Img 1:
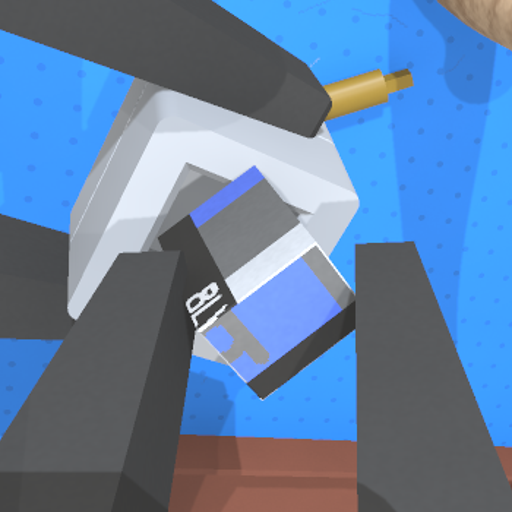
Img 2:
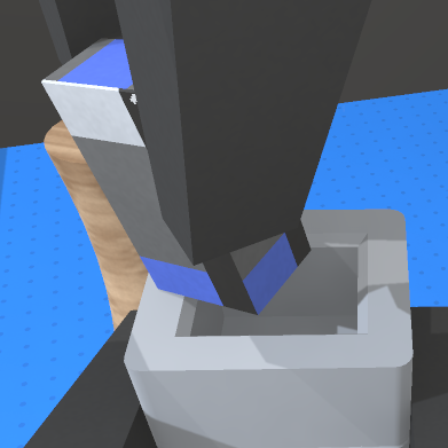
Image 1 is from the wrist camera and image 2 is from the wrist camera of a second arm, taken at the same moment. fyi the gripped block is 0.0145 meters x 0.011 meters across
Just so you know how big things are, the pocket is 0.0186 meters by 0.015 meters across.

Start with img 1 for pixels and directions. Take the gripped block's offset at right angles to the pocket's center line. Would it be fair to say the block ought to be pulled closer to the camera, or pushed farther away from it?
pushed
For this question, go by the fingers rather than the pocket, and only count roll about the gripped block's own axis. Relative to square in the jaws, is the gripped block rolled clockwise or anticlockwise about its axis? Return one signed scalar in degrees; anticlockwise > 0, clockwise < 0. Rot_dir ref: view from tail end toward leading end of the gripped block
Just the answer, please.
30
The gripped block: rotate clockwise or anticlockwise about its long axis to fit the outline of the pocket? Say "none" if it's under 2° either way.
anticlockwise
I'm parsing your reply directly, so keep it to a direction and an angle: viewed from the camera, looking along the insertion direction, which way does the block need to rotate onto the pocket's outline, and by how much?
counterclockwise 29°
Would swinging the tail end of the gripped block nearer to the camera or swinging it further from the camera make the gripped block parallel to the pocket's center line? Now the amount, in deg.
further, 8°
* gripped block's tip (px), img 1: (232, 233)
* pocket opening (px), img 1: (215, 256)
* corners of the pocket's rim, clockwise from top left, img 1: (191, 174), (301, 218), (236, 328), (128, 294)
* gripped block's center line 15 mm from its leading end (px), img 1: (262, 281)
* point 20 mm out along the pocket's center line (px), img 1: (233, 351)
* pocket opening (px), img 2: (278, 281)
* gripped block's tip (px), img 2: (235, 270)
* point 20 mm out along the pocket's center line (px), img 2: (256, 130)
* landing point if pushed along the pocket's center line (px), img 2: (237, 282)
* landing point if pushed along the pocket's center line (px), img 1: (231, 226)
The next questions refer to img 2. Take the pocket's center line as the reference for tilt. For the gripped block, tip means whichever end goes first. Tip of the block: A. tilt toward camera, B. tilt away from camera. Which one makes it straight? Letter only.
B
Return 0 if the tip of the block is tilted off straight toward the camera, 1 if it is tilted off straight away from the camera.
0
